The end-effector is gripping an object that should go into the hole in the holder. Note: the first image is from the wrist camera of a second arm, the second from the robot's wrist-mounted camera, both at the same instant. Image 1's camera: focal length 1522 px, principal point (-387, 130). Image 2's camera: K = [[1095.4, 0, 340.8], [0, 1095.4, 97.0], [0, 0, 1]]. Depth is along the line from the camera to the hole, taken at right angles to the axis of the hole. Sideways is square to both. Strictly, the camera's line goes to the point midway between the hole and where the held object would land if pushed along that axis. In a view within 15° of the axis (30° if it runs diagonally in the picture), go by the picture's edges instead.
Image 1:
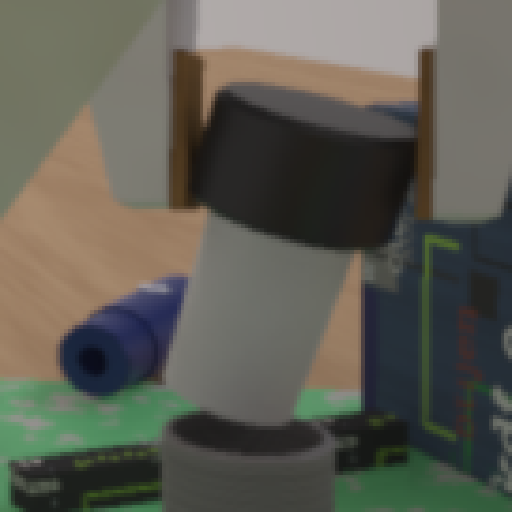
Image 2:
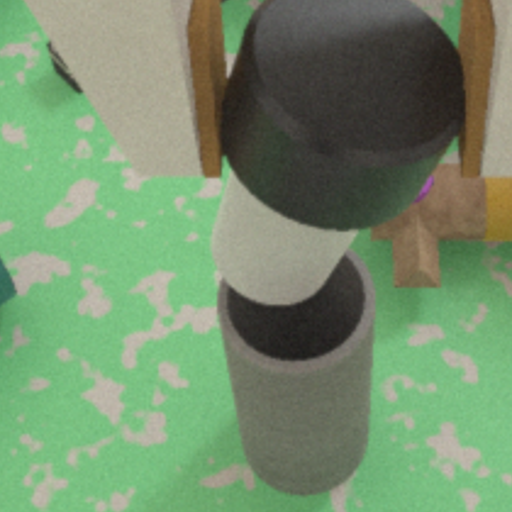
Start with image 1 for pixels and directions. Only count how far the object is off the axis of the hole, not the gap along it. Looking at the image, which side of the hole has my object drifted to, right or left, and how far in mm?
Left, 2 mm
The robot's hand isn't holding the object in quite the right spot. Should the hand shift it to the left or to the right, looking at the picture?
It should shift it to the right.
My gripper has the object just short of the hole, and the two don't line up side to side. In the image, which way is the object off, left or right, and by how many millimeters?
Left, 2 mm
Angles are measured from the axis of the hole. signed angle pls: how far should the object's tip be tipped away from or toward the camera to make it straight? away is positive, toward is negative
-3.4°
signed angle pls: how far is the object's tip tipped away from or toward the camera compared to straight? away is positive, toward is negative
+3.4°
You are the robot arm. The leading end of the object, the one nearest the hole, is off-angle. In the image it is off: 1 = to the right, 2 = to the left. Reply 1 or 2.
2
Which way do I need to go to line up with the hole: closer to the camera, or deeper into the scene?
Closer to the camera.
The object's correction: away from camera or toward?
Toward the camera.
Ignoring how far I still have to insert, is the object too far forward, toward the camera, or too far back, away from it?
It's too far back.
